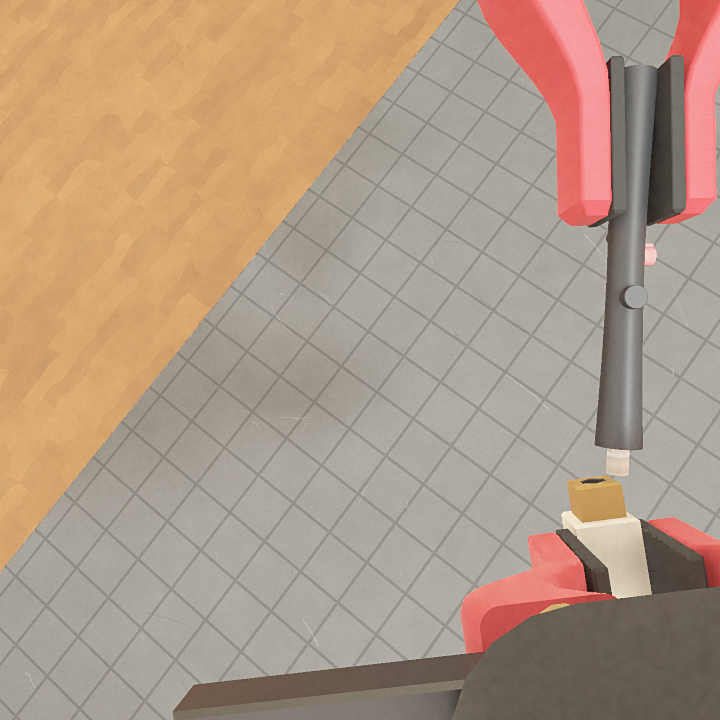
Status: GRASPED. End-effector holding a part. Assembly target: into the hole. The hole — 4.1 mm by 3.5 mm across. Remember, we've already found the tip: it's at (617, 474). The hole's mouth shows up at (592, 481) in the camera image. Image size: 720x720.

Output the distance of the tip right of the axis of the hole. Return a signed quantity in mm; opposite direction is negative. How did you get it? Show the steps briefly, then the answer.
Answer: Tip at (617, 474), hole at (592, 481)
Gap along the axis ≈ 0.6 mm
Pushed straight in, it lands at (617, 477)
Its miss has a component of 25.1 px right
Scale that way ≈ 6.34 px/mm
Offset = 25.1 / 6.34 = 4.0 mm
Final answer: 4.0

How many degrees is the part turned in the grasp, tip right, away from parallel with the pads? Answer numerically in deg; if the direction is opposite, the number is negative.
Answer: -3

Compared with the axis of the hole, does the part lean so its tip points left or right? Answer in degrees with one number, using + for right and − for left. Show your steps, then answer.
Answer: Tip at (617, 474)
50 mm back along its center line: (629, 171)
If it were straight, that would be at (570, 178)
The difference has a component of 59.7 px right
At about 6.48 px/mm, that's 59.7 / 6.48 = 9.2 mm
Its back end leans asin(9.2 / 50) = 11° that way, so its tip points left
Final answer: -11

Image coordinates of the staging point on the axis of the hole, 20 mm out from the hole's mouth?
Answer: (574, 362)
